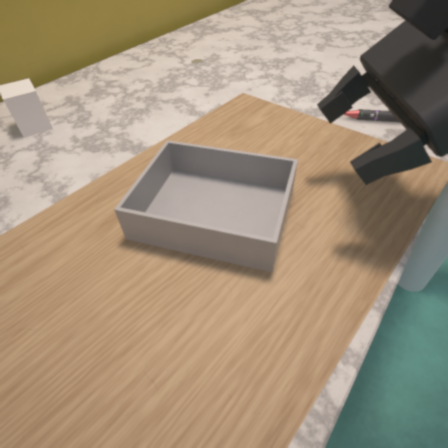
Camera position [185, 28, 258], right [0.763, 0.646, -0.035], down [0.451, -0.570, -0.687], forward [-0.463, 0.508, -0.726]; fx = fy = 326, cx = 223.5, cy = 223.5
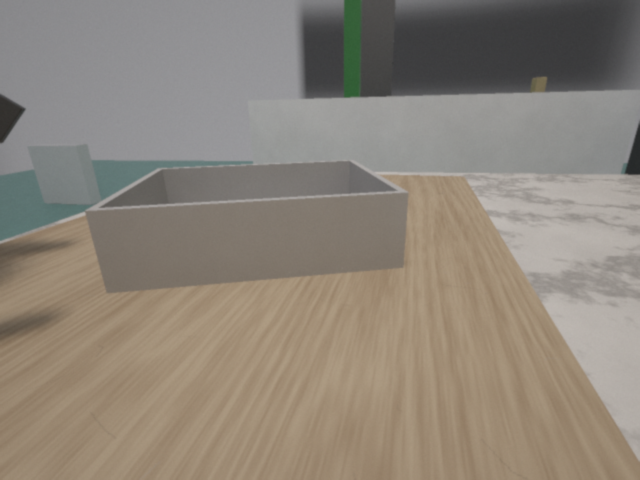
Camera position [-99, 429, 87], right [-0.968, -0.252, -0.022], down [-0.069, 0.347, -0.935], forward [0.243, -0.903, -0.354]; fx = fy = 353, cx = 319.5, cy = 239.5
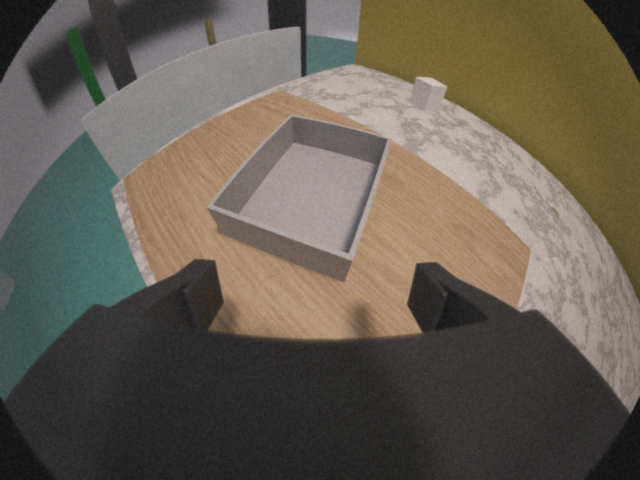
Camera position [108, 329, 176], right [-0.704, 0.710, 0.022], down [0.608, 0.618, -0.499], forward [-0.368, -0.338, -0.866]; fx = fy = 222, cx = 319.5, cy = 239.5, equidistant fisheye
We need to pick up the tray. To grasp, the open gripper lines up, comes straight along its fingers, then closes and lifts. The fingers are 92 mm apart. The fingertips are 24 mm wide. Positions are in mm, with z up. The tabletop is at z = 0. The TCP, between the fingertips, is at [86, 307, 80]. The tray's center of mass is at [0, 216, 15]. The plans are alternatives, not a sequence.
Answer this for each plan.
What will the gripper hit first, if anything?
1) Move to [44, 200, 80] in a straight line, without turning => Nothing
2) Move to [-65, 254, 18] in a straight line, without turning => The tray
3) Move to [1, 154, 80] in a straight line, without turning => Nothing
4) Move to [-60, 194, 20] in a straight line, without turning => The tray
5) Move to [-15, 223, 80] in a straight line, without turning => Nothing
